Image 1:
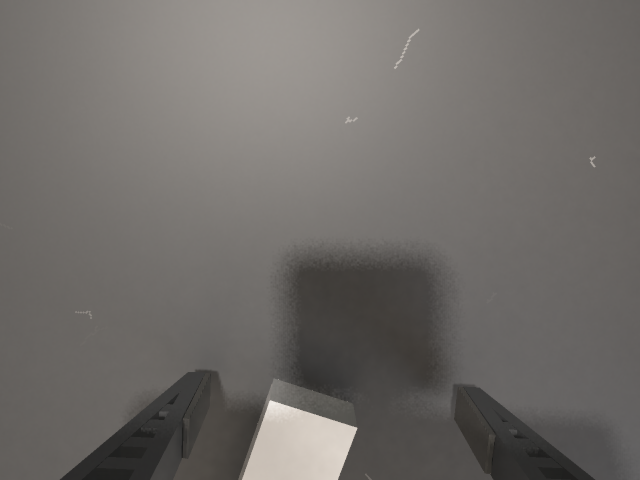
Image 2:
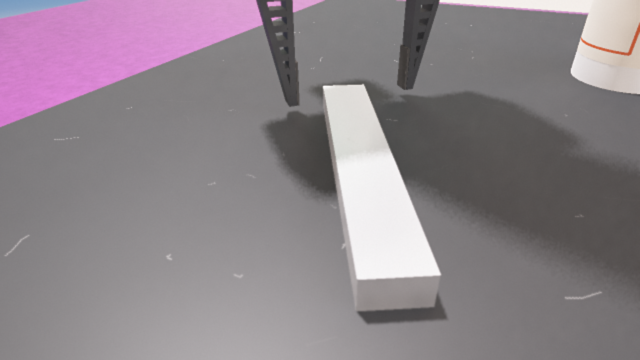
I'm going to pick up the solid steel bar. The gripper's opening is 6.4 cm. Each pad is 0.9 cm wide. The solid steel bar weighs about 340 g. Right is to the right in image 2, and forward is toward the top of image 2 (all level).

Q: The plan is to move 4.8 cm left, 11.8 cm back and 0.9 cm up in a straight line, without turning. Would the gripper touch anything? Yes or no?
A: Yes
